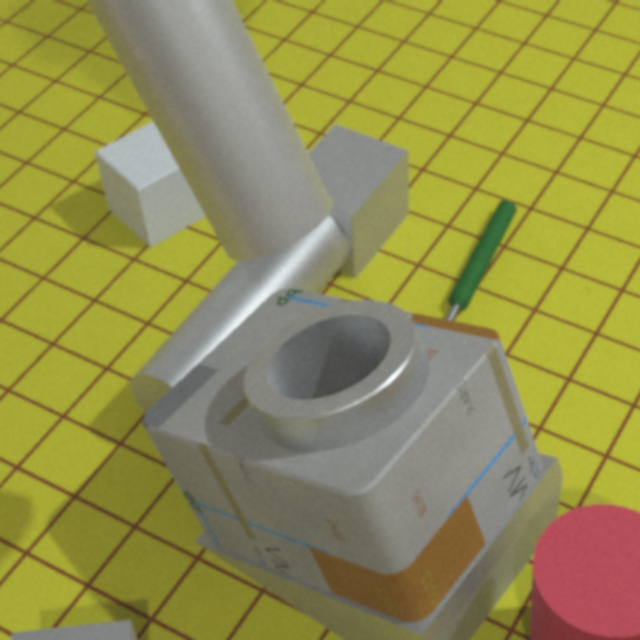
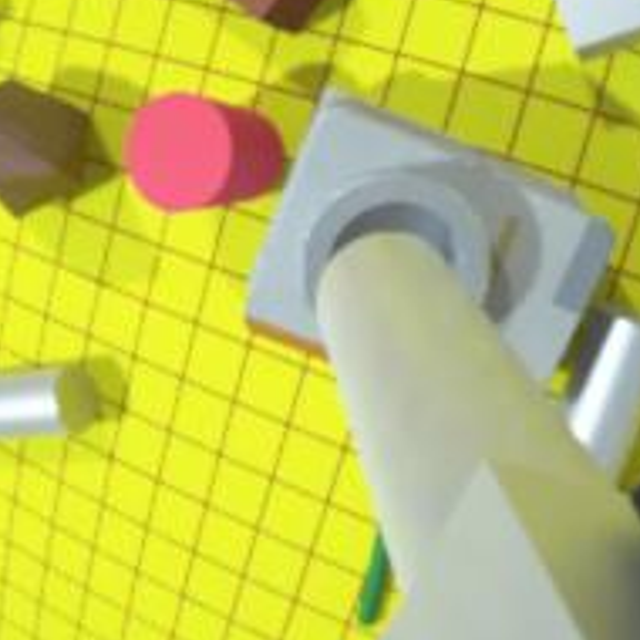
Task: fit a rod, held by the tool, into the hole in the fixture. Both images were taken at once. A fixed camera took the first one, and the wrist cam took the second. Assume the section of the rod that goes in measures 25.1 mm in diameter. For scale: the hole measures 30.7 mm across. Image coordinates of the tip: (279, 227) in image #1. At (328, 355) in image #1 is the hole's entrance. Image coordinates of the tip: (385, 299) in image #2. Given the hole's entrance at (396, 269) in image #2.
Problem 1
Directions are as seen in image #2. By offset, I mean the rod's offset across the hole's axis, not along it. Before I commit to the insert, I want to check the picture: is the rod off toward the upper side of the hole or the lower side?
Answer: It's off toward the upper side in the picture.

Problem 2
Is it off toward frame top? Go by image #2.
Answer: Yes

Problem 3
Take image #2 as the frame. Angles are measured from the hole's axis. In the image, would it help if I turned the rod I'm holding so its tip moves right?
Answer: Yes

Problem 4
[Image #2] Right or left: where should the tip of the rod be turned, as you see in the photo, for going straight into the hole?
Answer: right

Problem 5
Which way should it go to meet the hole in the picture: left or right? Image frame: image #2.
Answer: Right

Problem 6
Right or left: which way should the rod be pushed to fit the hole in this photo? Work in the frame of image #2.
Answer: It should be pushed to the right.

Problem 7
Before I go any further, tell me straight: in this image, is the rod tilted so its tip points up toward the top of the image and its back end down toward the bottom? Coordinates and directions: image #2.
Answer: Yes
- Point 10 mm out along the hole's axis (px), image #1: (314, 322)
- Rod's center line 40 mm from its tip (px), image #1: (190, 57)
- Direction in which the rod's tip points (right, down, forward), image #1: [0.40, 0.80, 0.44]
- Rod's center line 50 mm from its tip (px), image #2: (459, 444)
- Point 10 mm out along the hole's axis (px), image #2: (399, 281)
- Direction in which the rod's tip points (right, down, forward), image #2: [-0.13, -0.33, 0.93]
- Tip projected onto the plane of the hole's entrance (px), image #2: (376, 249)
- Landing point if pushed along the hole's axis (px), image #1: (340, 366)

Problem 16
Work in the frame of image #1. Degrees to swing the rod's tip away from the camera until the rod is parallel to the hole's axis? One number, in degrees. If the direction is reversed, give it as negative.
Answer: 9

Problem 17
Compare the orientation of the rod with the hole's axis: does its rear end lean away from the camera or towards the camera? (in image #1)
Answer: Away
